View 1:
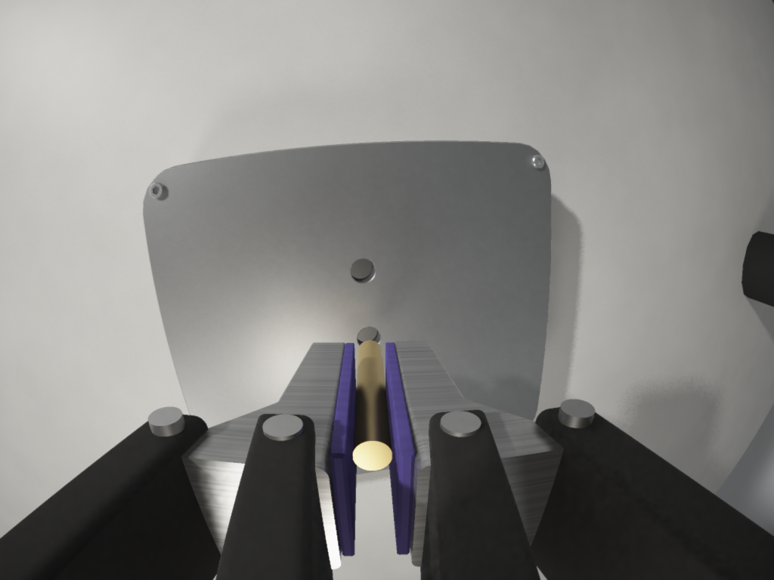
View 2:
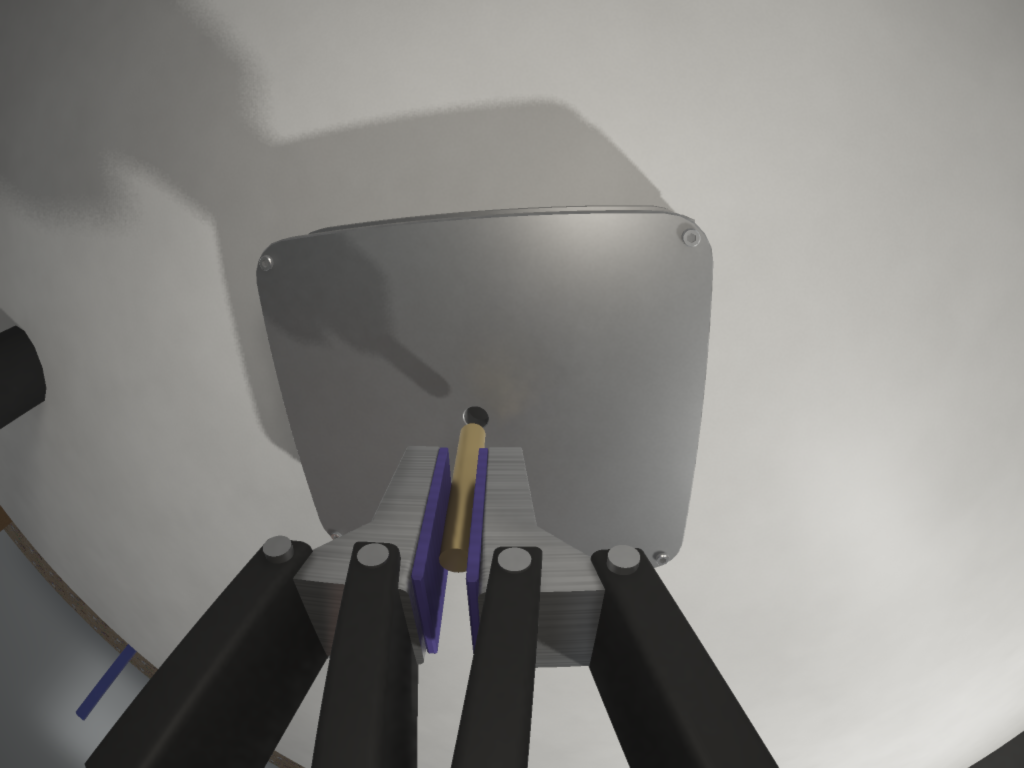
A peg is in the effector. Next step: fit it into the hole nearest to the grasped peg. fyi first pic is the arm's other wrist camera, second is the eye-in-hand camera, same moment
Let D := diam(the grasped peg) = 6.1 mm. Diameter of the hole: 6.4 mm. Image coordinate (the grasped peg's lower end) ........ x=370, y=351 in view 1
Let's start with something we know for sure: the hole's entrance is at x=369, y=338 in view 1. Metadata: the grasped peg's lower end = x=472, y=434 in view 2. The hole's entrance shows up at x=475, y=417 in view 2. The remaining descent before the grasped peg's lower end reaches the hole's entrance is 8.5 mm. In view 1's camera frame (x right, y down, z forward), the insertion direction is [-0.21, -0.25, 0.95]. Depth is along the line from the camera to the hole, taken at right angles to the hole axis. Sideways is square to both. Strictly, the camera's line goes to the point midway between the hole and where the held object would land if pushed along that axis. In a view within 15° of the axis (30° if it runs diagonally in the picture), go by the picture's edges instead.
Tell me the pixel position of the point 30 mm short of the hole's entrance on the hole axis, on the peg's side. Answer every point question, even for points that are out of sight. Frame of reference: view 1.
x=393, y=392

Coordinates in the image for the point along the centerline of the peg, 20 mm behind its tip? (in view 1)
x=370, y=389

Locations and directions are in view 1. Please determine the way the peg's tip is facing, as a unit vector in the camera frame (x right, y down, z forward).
[-0.05, -0.24, 0.97]

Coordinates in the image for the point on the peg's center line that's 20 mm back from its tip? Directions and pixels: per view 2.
x=466, y=484

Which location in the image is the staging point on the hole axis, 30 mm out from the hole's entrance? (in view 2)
x=443, y=485

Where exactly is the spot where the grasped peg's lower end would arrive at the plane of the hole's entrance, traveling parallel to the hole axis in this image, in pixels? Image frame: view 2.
x=480, y=417

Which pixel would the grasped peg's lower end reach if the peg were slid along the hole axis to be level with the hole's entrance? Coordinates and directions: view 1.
x=365, y=338

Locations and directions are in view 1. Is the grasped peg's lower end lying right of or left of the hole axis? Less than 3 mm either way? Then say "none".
none

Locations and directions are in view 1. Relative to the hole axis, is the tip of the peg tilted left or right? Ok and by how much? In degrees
8° right

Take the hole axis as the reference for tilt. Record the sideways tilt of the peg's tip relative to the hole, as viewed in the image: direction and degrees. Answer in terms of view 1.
Right, 8°

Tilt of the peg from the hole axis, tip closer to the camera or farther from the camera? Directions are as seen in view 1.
farther

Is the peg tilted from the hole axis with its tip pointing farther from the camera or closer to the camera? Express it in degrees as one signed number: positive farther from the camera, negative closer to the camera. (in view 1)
4

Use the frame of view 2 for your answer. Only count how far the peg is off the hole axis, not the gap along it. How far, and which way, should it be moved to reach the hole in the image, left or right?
1 mm left

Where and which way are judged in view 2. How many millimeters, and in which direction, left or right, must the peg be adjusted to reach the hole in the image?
1 mm, left

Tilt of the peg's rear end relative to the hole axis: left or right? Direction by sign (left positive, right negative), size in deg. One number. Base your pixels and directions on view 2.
-9
